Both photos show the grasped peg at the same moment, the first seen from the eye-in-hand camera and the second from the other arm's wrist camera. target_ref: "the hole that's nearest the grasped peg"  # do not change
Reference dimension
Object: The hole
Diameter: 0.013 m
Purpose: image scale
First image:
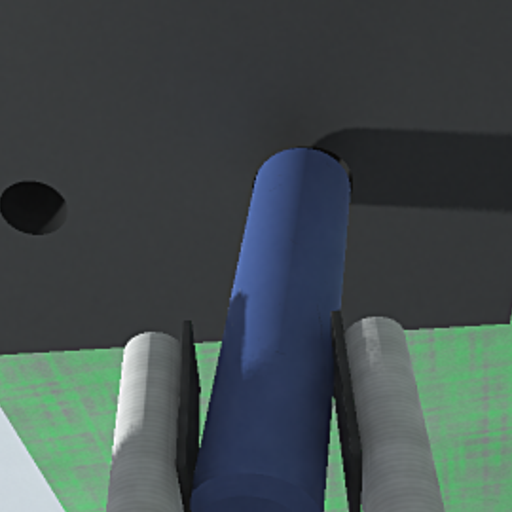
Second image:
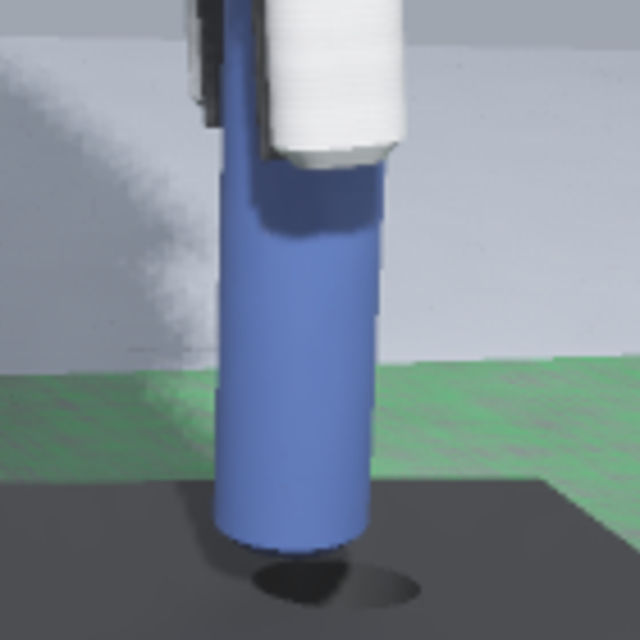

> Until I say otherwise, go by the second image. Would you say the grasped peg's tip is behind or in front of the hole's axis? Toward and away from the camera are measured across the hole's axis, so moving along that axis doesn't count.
In front
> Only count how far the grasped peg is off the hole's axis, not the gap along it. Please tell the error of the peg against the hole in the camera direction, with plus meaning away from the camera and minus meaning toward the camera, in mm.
-1.3 mm
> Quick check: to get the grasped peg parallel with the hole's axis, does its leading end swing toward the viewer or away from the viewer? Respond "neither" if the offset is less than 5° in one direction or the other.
Toward
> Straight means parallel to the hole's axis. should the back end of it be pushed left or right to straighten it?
right
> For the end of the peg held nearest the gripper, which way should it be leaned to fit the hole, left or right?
right
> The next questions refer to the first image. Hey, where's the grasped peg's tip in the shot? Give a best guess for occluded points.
(302, 183)
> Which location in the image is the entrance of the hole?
(302, 188)
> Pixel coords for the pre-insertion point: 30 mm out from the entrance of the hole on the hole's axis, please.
(320, 360)
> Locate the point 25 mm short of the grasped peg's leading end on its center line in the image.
(283, 317)
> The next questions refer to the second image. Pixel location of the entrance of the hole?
(335, 583)
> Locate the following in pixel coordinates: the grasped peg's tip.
(290, 533)
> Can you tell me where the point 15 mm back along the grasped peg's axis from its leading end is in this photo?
(296, 347)
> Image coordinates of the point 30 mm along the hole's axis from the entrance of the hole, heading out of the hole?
(364, 190)
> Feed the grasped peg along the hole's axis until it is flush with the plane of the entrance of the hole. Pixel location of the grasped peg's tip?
(286, 585)
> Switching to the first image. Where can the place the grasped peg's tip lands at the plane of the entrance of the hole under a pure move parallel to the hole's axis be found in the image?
(300, 163)
